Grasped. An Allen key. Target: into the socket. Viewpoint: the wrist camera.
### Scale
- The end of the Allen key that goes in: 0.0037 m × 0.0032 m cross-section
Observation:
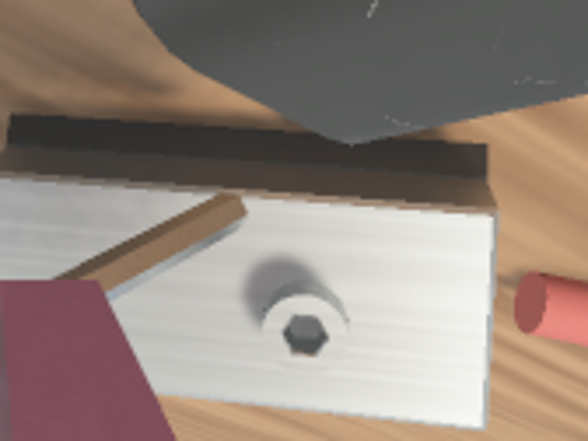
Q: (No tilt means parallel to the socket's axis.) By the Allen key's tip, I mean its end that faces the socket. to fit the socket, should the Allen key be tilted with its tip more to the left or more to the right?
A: left
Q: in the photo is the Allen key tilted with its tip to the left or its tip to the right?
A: right
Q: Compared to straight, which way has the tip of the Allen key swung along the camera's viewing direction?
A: Toward the camera
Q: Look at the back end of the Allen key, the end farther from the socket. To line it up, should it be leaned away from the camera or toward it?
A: Toward it
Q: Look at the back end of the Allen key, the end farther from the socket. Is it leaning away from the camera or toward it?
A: Away
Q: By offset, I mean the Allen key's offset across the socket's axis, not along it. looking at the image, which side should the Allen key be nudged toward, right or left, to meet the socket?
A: right
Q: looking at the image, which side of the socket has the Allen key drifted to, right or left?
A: left
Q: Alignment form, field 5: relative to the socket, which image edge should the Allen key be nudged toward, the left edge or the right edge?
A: Right edge
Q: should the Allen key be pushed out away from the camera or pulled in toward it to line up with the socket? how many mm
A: pushed out away from the camera, 11 mm
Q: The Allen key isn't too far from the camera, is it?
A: No, it isn't.
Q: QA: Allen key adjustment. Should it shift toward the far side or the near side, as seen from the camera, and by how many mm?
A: Far side, 11 mm
